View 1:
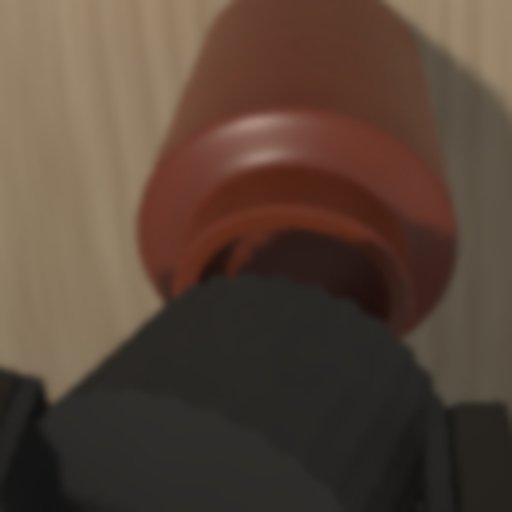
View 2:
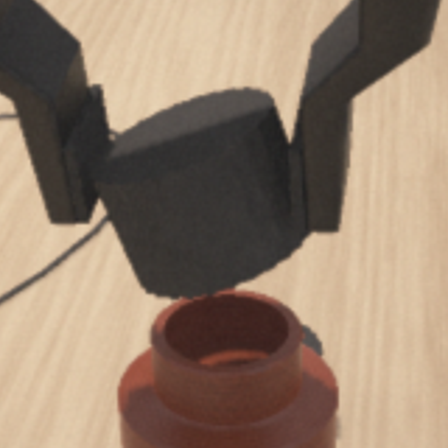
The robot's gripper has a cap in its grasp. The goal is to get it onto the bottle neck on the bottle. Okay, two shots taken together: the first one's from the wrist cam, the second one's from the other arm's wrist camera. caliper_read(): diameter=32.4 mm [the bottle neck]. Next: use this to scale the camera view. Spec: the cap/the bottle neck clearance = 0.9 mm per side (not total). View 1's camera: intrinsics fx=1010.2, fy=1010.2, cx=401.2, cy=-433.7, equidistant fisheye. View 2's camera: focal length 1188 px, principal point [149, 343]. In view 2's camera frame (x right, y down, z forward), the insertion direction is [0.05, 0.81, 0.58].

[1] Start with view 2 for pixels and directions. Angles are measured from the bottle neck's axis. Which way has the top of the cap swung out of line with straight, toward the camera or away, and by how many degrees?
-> Away from the camera, 5.0°

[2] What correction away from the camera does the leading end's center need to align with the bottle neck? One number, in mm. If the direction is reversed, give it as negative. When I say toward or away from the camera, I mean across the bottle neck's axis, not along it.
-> +1.0

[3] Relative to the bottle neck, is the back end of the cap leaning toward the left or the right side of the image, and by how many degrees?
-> Toward the left side, 19.5 degrees

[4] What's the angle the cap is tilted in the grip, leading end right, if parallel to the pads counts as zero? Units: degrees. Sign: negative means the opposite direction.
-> +17.7
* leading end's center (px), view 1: [290, 401]
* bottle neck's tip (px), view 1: [292, 305]
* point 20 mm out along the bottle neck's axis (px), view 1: [286, 392]
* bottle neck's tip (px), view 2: [226, 328]
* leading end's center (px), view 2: [225, 246]
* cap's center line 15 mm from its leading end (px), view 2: [199, 181]
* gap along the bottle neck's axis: 20.7 mm
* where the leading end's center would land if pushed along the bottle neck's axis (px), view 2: [227, 331]
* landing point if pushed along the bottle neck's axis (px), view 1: [295, 310]
